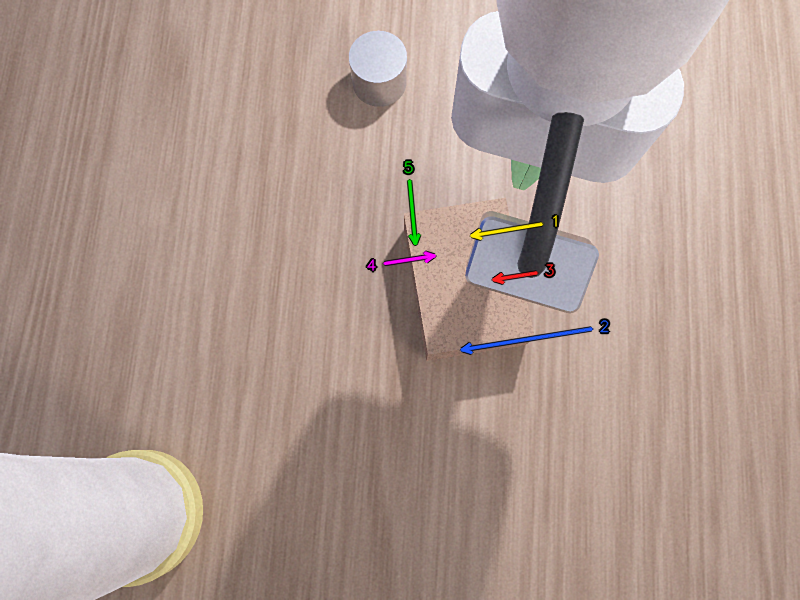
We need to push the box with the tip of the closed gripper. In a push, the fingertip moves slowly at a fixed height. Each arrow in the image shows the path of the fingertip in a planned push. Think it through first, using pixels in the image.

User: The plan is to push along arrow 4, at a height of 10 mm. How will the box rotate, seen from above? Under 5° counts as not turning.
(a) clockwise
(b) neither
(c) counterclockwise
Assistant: Center of mass: [465, 280]
Path: [385, 263] to [433, 255]
Looking along the push, its line passes 24 mm left of the center of mass.
Pushing on the left turns it clockwise.
Answer: a
